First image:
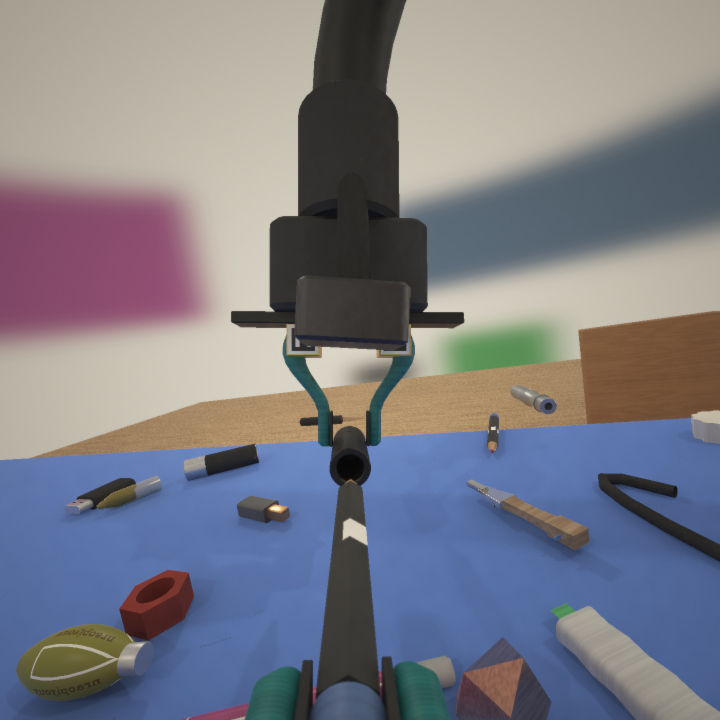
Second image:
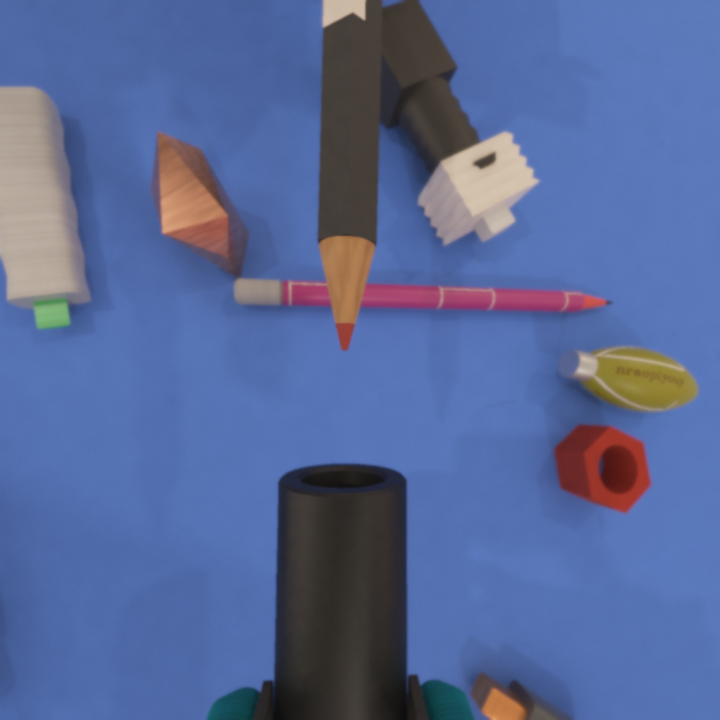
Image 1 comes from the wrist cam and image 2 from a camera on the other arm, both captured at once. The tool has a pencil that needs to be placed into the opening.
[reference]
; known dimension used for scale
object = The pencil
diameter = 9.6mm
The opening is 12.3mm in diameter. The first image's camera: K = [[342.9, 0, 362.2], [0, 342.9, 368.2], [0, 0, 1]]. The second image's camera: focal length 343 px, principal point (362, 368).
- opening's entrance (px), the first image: (350, 468)
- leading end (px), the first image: (350, 480)
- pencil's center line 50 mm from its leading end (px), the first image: (349, 545)
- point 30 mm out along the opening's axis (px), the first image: (351, 497)
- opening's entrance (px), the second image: (343, 475)
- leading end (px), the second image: (344, 350)
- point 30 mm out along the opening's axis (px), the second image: (344, 277)
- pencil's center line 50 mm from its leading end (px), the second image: (352, 14)
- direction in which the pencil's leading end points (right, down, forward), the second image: [-0.02, 1.00, -0.02]
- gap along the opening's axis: 18 mm
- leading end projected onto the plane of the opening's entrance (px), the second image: (343, 478)
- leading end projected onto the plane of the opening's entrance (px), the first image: (350, 464)
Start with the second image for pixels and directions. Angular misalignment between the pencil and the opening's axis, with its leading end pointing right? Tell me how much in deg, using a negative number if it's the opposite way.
-1
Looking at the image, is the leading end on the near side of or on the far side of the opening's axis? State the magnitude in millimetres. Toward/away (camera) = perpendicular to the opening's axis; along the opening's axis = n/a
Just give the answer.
near side, 2 mm
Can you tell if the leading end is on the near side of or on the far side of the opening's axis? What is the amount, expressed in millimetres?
near side, 2 mm
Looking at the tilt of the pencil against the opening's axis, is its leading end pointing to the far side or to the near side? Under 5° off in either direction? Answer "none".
none
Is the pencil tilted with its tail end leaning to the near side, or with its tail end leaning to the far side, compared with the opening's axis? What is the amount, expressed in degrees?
near side, 3°
